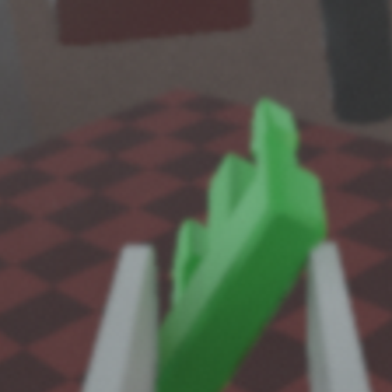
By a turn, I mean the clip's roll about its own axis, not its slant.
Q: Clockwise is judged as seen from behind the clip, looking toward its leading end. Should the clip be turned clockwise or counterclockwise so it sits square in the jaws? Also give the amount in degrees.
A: Counterclockwise, 31.1°

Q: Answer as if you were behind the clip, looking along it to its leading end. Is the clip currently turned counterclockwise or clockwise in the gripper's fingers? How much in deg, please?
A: Clockwise, 31.1°

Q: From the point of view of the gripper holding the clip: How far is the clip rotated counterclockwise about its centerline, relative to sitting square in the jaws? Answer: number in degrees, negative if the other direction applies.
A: -31.1
